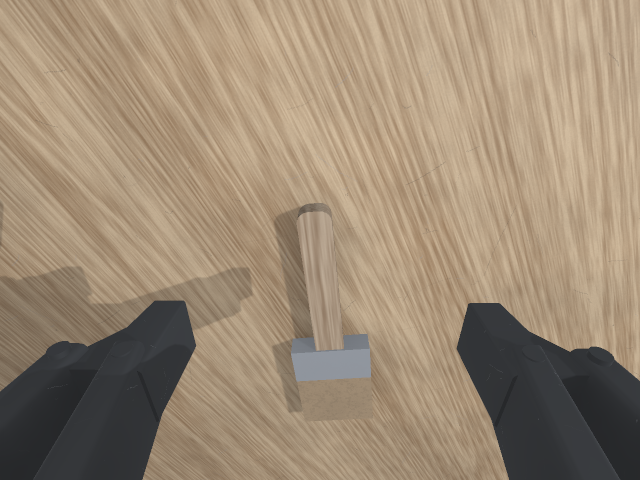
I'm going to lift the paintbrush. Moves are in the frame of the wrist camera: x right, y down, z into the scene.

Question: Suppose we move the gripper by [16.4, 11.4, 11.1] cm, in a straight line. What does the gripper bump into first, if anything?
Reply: Nothing

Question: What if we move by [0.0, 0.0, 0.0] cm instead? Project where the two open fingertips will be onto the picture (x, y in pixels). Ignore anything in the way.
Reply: [189, 324] and [460, 327]

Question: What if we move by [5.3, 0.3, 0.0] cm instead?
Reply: [362, 335] and [635, 338]

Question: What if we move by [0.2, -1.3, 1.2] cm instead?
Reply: [210, 277] and [451, 279]
